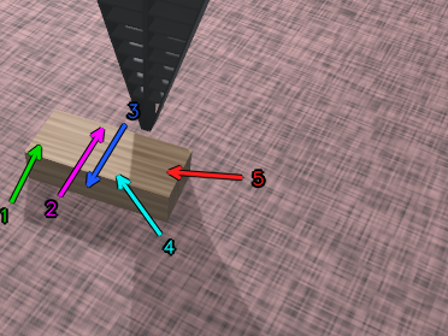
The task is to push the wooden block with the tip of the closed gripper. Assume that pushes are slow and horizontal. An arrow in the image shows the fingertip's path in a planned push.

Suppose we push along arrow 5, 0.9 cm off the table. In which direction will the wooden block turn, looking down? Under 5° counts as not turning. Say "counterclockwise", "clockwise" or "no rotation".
no rotation
